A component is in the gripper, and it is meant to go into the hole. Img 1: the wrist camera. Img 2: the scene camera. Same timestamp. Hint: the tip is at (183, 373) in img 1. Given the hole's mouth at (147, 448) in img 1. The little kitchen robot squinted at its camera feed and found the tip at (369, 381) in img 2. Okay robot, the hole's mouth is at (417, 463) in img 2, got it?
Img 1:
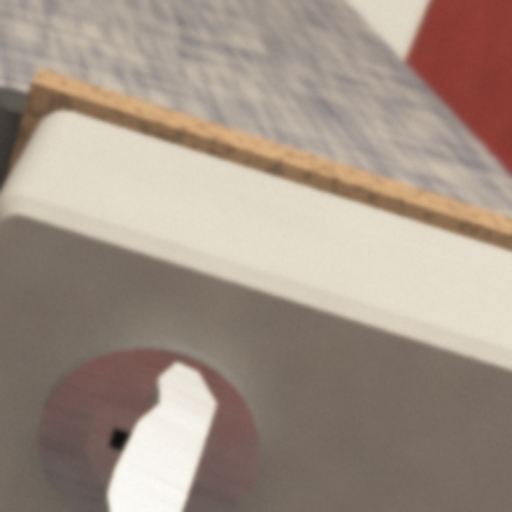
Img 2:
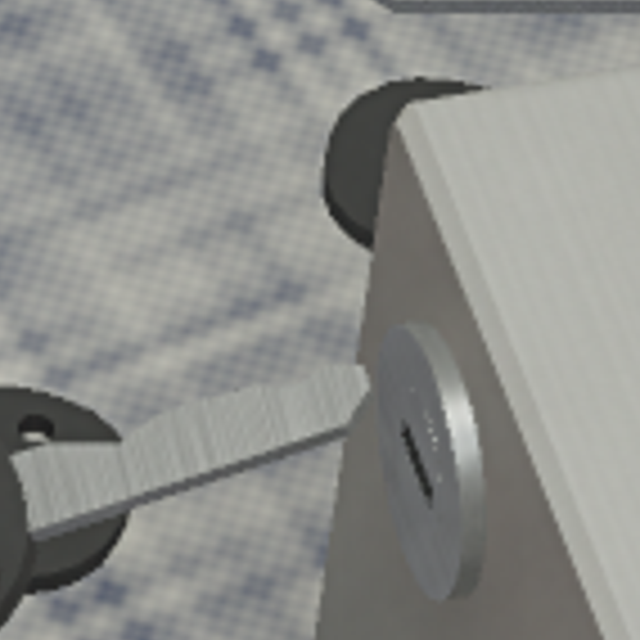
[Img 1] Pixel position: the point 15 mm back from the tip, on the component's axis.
(146, 477)
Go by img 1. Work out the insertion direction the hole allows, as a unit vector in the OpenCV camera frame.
[0.15, -0.51, 0.84]
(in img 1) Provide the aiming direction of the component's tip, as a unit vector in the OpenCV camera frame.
[0.30, -0.74, 0.61]
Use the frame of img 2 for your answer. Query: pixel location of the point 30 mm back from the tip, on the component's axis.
(54, 488)
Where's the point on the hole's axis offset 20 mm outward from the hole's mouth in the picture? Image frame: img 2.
(208, 500)
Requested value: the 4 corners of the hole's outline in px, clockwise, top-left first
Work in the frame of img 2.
(405, 417), (433, 490), (430, 509), (402, 437)
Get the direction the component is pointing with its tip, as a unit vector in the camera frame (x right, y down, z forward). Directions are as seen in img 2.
[0.93, -0.30, -0.21]
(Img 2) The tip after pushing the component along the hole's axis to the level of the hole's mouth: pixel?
(435, 369)
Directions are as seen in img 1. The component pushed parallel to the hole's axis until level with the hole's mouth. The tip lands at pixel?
(187, 348)
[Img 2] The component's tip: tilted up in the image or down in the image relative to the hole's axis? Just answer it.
Up
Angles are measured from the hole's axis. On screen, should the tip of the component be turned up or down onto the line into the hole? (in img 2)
down
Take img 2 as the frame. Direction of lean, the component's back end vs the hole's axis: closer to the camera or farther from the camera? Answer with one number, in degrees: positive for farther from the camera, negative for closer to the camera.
19
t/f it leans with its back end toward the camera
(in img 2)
false
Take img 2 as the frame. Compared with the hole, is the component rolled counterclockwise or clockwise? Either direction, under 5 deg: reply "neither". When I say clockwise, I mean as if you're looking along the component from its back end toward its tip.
Clockwise
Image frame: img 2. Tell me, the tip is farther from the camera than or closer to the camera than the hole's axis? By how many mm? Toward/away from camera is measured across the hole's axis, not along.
Closer, 10.9 mm
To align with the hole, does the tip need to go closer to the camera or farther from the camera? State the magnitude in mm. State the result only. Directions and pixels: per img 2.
Farther, 10.9 mm
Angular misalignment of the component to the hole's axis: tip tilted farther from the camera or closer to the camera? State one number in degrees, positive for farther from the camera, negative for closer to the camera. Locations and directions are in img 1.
-19
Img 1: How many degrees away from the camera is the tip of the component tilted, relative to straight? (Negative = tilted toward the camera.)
-19°
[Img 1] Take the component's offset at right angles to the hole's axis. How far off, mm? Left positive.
-2.5 mm
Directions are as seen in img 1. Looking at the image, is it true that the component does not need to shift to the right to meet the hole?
Yes
